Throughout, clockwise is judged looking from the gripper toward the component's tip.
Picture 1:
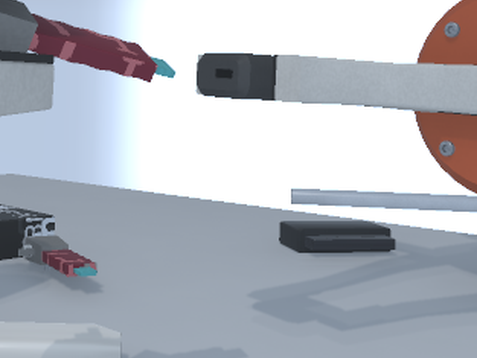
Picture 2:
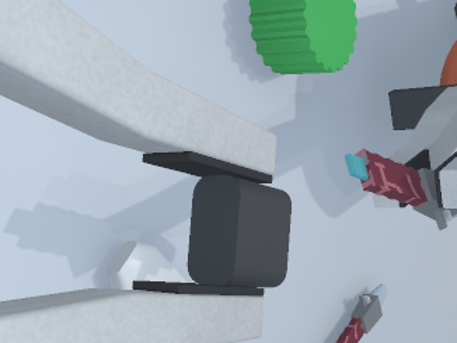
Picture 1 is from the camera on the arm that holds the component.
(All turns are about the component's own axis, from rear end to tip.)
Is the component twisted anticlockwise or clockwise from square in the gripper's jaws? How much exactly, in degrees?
Clockwise, 25°
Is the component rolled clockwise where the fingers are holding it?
Yes
